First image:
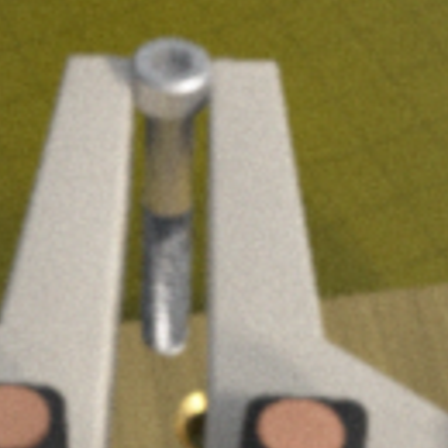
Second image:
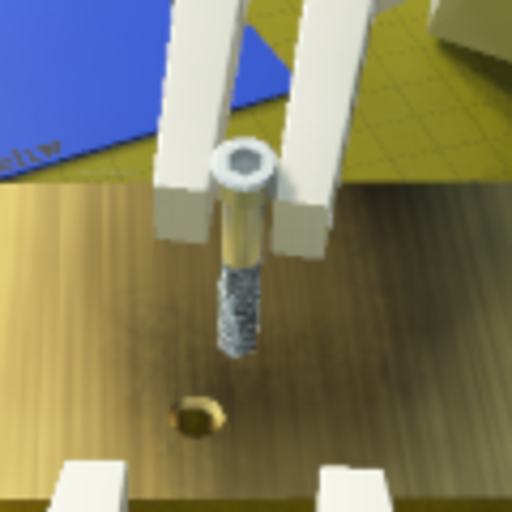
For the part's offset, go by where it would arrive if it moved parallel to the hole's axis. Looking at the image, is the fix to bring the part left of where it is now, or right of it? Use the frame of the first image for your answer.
The fix is to bring it right.

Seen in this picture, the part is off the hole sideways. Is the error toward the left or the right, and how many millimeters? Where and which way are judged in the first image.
Toward the left, 4 mm

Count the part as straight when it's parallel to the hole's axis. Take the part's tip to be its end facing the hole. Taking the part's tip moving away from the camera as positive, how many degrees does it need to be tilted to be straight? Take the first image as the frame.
10°

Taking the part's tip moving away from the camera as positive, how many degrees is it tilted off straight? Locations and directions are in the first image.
-10°
